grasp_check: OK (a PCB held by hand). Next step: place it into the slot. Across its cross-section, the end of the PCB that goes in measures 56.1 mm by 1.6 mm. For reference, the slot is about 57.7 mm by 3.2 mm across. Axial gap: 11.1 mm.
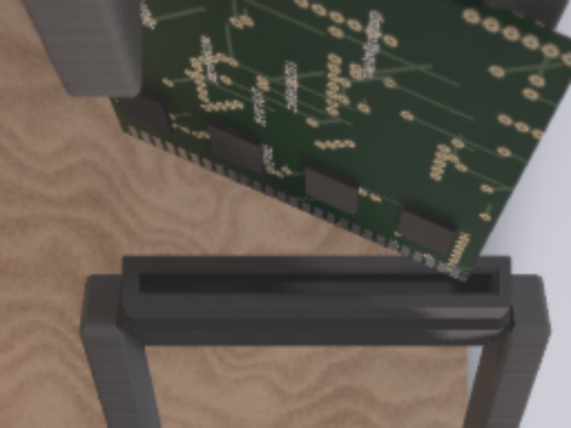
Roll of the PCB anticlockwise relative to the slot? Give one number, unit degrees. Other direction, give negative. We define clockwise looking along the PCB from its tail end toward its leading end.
-24.1
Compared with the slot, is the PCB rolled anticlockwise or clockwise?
clockwise
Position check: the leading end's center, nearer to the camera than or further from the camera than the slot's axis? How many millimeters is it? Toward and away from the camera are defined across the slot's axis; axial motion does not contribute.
further, 9 mm
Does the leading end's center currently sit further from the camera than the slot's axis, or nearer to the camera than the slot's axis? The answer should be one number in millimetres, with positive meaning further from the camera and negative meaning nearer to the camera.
9
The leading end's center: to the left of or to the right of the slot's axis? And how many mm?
left, 4 mm
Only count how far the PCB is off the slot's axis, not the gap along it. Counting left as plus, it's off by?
4 mm
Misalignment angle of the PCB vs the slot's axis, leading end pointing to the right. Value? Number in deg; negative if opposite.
0.6
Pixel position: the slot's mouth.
(317, 281)
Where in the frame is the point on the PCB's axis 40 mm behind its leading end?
(291, 62)
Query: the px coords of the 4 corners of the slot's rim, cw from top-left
(138, 271), (495, 271), (495, 291), (138, 291)
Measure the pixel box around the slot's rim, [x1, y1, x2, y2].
[138, 271, 495, 291]
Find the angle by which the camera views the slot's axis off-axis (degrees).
15.8°
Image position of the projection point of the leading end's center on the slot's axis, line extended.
(318, 260)
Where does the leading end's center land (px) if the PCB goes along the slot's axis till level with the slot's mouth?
(296, 227)
